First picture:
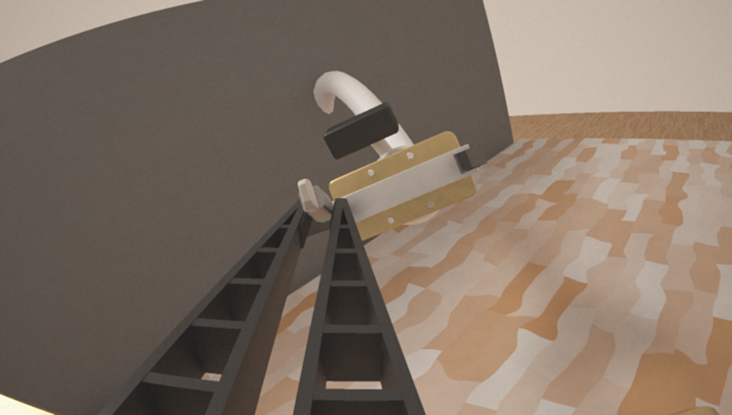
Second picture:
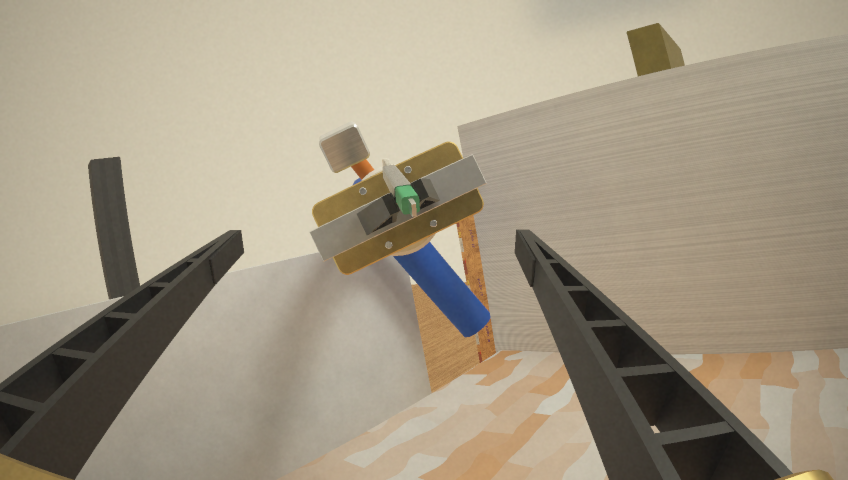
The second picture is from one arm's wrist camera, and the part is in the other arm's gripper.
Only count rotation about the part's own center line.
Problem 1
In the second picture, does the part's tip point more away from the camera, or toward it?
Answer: toward
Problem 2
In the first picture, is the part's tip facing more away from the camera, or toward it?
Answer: away
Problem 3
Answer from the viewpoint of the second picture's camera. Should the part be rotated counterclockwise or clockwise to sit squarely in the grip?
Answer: counterclockwise
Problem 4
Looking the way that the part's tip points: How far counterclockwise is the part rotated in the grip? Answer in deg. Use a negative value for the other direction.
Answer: +18
